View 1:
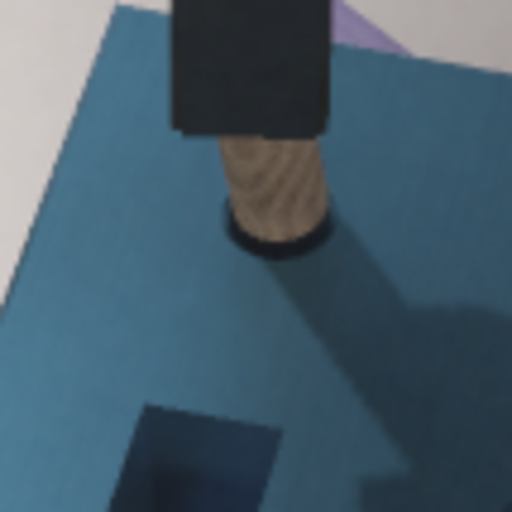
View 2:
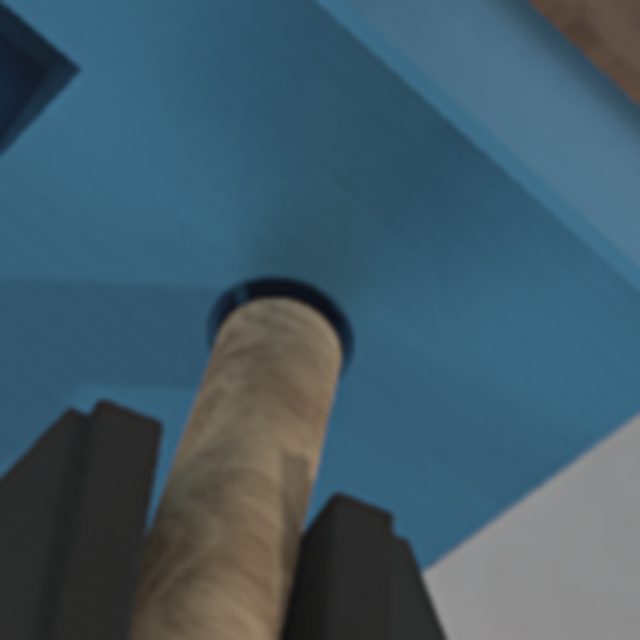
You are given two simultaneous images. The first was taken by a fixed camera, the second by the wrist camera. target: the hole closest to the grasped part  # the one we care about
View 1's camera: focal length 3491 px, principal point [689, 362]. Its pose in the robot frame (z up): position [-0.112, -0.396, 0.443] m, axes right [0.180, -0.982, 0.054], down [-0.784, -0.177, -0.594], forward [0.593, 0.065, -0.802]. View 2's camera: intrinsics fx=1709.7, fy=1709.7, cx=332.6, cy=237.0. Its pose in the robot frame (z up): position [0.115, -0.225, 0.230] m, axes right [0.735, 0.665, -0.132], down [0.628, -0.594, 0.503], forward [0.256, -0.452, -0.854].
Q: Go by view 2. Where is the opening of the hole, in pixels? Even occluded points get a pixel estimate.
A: [280, 338]

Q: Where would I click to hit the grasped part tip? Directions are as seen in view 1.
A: [280, 202]

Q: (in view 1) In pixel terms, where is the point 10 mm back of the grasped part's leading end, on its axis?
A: [270, 153]

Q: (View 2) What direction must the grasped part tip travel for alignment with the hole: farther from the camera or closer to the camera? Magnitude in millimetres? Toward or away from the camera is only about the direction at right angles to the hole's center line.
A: 0.3 mm closer

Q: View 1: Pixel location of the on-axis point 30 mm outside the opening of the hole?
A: [270, 59]

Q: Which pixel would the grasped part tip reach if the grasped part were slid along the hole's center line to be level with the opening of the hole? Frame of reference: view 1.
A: [281, 212]

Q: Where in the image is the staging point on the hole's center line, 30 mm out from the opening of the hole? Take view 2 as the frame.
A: [224, 533]

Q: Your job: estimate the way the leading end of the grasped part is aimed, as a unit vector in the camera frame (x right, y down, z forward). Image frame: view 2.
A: [0.11, -0.43, 0.90]

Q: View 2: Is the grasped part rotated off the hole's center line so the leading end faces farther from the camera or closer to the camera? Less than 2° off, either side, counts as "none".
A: Farther

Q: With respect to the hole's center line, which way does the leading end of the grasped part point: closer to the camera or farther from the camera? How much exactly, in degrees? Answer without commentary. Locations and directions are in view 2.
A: 5° farther

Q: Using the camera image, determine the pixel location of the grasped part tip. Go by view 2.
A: [278, 354]

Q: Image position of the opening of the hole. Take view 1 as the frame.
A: [279, 214]

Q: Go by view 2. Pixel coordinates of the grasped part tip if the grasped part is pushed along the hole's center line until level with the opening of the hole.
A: [281, 341]
